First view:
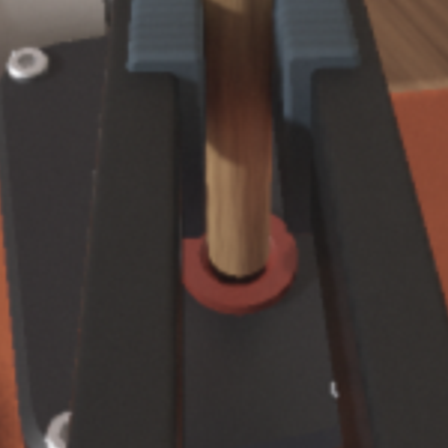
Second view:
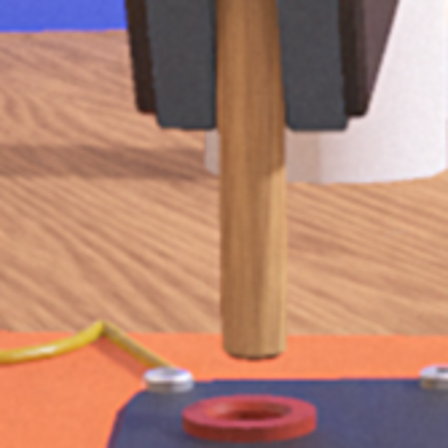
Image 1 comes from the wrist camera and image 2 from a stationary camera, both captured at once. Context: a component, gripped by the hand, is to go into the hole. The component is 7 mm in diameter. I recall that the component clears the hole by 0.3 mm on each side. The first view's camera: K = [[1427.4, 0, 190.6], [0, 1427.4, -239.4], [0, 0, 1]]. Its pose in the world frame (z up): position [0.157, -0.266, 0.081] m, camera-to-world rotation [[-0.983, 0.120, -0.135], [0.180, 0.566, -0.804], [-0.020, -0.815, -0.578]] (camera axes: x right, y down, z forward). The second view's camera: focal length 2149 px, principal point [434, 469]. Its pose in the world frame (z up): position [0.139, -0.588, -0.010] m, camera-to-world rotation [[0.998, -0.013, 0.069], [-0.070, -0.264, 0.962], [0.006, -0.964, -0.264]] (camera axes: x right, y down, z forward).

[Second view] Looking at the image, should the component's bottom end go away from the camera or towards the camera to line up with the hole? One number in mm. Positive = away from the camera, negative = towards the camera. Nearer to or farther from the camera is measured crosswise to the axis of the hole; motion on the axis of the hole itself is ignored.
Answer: -3.5
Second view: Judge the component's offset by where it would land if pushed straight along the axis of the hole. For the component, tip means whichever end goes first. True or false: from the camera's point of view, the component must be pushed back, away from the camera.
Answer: False
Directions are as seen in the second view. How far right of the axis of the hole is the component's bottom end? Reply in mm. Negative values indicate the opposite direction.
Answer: 0.7
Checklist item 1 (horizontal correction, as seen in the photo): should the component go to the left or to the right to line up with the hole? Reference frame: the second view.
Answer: Left
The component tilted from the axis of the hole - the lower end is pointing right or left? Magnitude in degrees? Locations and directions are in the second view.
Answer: 0 degrees
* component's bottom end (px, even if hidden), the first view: [239, 253]
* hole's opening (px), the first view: [238, 253]
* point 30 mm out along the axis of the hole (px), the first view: [237, 78]
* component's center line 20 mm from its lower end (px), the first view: [238, 138]
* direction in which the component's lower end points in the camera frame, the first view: [0.02, 0.81, 0.59]
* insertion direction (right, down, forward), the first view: [0.02, 0.82, 0.58]
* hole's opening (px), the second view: [249, 410]
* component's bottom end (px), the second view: [254, 356]
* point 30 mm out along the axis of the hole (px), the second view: [244, 123]
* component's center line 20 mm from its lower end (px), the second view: [252, 167]
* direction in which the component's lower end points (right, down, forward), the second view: [-0.01, 0.97, 0.25]
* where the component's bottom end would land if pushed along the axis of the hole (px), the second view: [255, 403]
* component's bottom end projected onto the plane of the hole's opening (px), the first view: [239, 280]
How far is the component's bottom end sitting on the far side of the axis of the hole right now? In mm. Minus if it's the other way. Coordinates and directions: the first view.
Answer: -3.6
